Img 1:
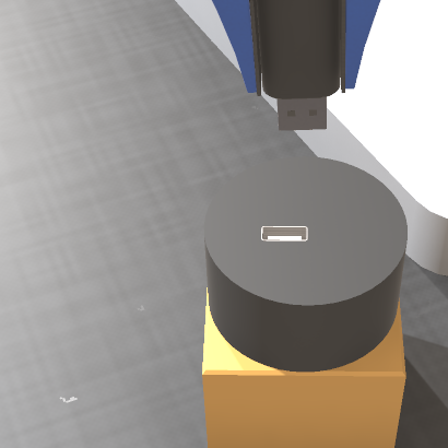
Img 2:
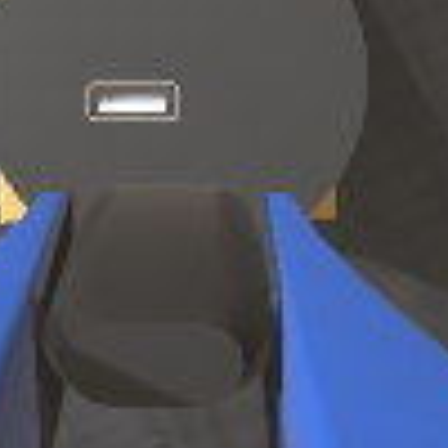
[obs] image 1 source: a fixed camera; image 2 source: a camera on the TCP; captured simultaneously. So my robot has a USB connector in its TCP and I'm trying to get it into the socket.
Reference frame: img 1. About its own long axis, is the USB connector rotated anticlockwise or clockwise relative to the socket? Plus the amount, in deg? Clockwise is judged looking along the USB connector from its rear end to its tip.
0.0°
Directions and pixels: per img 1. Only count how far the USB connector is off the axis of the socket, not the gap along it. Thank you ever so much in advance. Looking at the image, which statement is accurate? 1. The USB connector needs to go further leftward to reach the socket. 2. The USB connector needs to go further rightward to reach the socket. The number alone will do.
1
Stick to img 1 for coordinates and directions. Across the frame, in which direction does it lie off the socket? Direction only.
right
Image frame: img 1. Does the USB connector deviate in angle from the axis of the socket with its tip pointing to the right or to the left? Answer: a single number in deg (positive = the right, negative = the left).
3.0
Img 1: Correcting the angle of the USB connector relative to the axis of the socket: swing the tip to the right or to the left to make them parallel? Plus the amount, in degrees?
Left, 3.0°
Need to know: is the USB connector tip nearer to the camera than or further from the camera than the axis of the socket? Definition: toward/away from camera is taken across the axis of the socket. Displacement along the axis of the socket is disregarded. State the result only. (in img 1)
Nearer
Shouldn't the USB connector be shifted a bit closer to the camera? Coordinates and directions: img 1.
No
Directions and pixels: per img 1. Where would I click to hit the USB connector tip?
[302, 124]
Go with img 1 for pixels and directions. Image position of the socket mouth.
[284, 233]
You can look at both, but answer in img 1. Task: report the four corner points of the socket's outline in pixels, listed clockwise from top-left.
[262, 227], [306, 227], [306, 240], [262, 239]
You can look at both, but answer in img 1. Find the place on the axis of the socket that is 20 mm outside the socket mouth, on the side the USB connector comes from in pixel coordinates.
[285, 182]
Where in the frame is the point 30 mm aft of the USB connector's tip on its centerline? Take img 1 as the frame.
[299, 24]
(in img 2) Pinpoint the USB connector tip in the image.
[169, 205]
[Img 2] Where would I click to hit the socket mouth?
[132, 101]
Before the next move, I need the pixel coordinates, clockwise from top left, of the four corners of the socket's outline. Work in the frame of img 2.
[90, 85], [174, 84], [175, 118], [90, 119]
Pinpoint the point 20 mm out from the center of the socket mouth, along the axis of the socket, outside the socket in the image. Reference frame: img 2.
[133, 127]
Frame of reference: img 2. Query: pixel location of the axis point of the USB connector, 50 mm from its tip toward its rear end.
[156, 351]
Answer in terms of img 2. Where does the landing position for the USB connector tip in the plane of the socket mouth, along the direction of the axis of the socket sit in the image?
[160, 131]
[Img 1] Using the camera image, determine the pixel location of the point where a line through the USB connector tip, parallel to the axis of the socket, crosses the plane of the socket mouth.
[298, 245]
